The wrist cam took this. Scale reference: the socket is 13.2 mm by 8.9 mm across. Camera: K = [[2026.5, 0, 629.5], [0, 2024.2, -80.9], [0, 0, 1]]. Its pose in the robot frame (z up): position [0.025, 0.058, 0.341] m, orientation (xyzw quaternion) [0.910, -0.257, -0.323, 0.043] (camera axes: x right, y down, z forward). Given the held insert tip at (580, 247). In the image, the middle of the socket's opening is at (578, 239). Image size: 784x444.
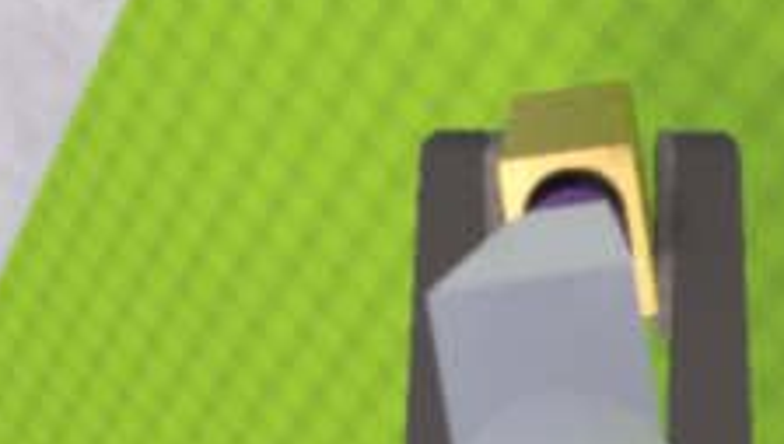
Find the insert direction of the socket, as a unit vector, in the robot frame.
[-0.56, 0.20, -0.81]

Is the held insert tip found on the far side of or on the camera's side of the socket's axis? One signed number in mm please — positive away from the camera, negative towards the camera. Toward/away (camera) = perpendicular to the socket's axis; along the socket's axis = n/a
-5.3

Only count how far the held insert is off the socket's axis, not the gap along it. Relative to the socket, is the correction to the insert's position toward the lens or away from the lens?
Away from the lens

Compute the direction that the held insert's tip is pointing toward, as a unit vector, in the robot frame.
[-0.56, 0.20, -0.80]

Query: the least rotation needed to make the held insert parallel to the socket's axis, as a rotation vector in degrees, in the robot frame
[0, 0, 0]

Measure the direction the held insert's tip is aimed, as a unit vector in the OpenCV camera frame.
[-0.01, -0.12, 0.99]

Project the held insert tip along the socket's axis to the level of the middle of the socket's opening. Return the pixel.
(584, 184)
